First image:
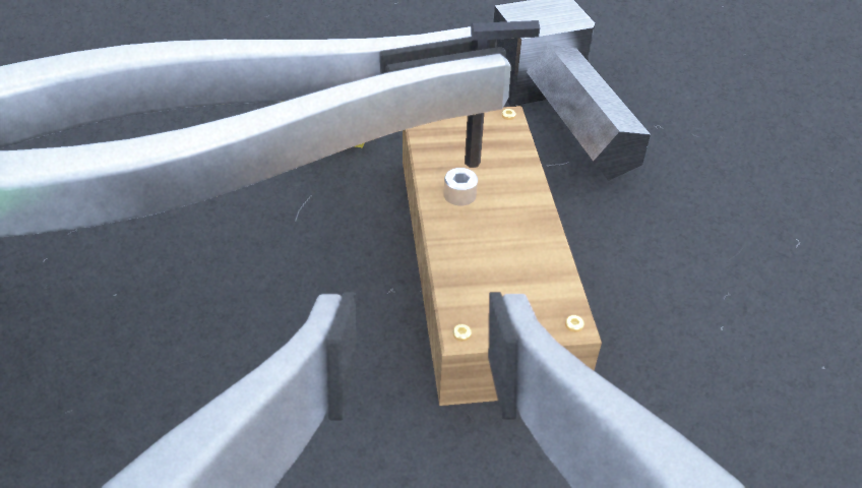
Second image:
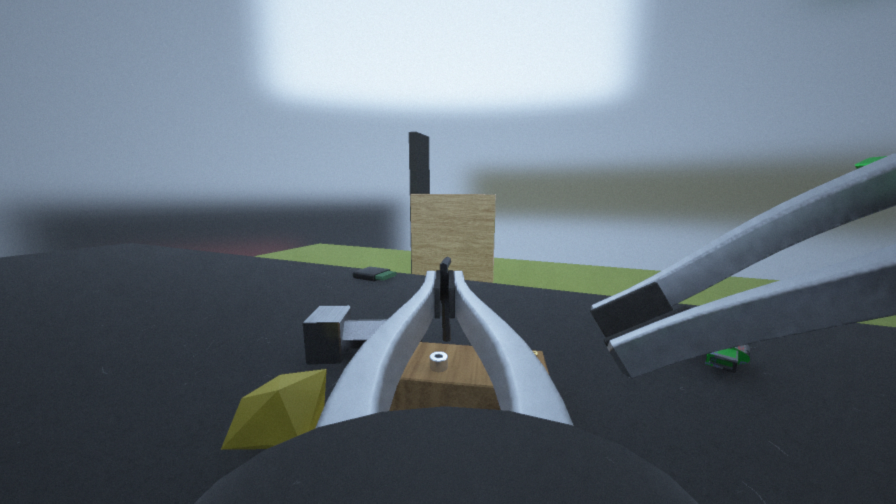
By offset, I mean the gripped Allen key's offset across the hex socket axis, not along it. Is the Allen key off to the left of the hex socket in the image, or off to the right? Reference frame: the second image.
It's off to the right.

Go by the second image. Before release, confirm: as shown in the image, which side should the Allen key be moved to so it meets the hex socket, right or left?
Left

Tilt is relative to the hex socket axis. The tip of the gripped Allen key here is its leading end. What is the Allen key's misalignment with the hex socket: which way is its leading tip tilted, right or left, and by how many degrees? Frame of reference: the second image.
Right, 2 degrees

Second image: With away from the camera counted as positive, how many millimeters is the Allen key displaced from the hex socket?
1.4 mm
